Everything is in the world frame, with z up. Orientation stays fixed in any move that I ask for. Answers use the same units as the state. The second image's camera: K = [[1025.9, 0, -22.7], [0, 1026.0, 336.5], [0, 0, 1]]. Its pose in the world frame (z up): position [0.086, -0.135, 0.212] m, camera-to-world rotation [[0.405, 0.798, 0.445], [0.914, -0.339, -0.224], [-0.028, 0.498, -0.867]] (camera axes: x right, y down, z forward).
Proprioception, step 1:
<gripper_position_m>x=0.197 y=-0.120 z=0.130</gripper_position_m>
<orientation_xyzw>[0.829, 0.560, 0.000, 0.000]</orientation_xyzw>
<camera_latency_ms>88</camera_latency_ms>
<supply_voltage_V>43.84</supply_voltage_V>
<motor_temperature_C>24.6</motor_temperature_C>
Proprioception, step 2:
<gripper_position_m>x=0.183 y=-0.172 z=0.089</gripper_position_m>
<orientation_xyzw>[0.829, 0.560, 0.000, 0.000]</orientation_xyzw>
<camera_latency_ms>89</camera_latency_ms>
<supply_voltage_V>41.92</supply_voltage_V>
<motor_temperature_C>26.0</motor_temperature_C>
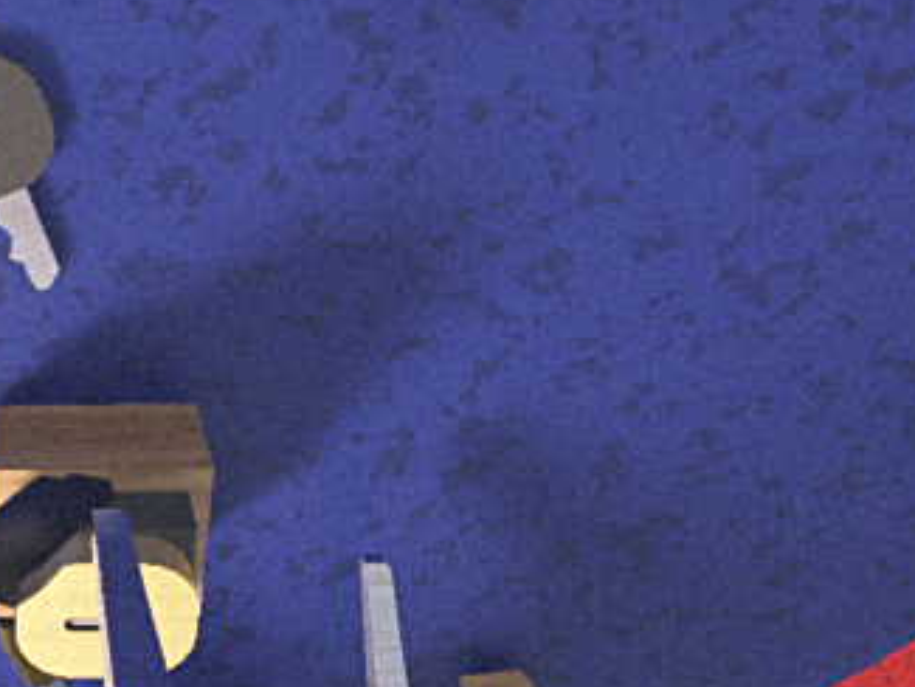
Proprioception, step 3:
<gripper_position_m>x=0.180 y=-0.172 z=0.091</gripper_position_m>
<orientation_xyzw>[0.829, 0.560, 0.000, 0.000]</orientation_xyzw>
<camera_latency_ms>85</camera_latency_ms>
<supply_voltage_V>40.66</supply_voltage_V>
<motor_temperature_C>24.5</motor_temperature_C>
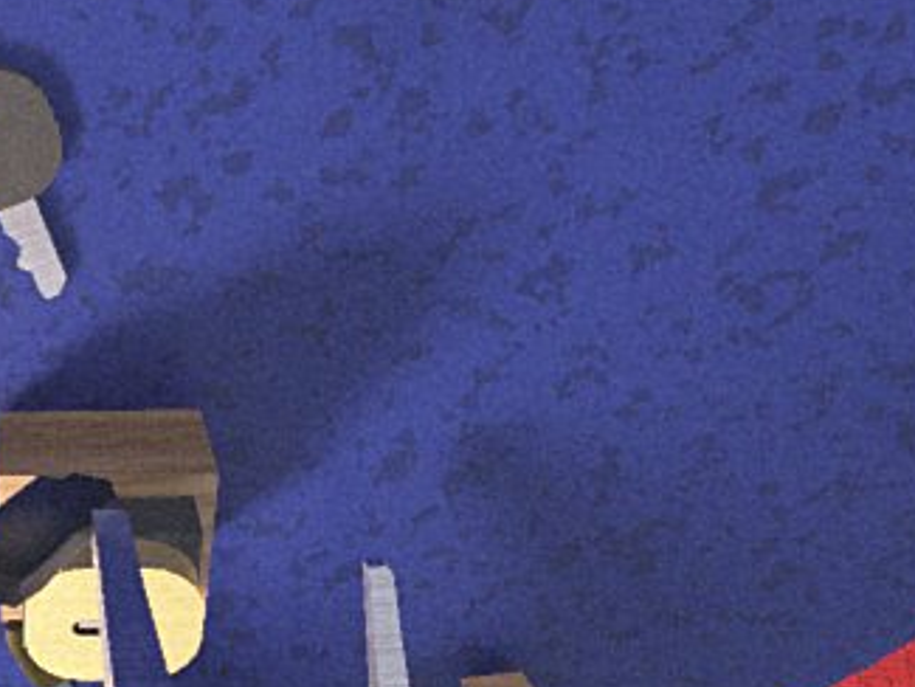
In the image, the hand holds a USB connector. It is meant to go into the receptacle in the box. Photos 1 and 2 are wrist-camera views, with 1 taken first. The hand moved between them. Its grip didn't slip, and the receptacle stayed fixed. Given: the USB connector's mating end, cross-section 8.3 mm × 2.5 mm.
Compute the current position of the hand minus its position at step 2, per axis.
x=-0.003 y=0.000 z=0.002
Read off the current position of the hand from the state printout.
x=0.180 y=-0.172 z=0.091
